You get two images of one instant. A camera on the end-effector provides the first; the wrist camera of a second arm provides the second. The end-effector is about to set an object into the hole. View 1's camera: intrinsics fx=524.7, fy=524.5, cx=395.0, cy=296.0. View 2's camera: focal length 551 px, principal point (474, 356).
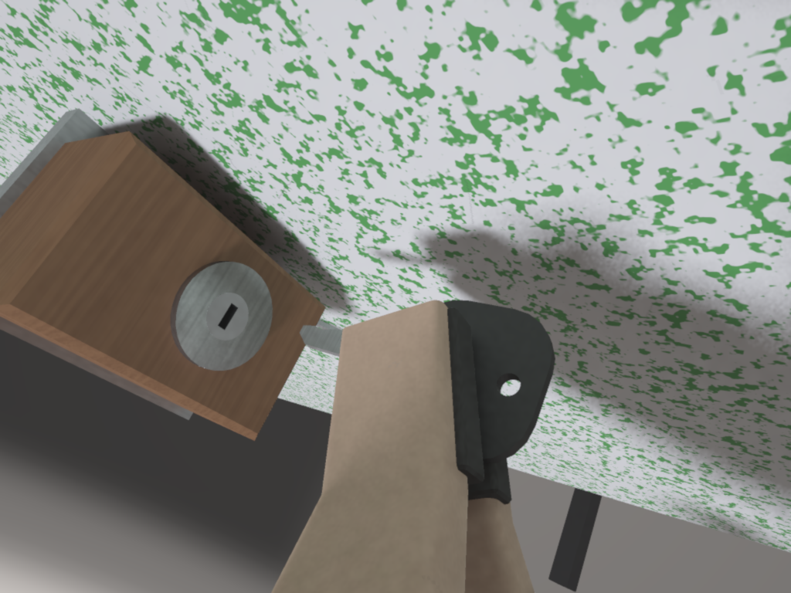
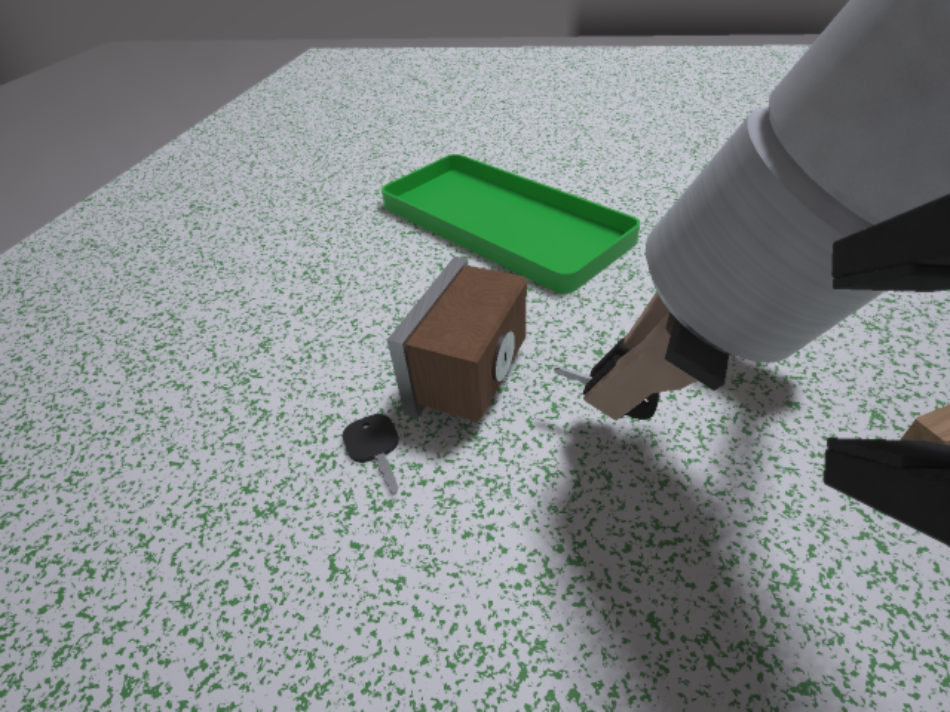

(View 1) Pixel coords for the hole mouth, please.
(228, 316)
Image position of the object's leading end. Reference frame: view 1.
(303, 331)
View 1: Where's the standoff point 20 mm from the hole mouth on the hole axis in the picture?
(279, 328)
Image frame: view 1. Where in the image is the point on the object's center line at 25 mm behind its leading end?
(398, 357)
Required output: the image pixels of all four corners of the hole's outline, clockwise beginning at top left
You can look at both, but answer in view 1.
(231, 302), (238, 307), (224, 330), (217, 325)
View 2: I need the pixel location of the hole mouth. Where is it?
(505, 356)
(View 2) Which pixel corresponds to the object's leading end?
(554, 370)
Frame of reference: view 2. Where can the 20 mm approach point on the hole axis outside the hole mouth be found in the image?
(541, 365)
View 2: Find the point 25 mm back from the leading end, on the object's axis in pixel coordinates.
(601, 385)
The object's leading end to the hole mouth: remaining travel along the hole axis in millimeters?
27.5 mm
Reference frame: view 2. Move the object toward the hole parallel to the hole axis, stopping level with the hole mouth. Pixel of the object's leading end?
(505, 357)
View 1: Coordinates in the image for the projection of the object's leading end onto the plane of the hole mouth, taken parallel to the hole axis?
(230, 314)
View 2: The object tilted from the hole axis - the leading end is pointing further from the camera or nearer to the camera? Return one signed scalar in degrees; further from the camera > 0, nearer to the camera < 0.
4
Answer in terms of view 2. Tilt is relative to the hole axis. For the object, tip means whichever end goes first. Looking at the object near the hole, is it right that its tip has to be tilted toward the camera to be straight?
Yes
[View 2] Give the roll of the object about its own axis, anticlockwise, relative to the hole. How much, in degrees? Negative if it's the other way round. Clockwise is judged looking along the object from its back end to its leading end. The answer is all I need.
0
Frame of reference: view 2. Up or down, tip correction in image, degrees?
Down 4°
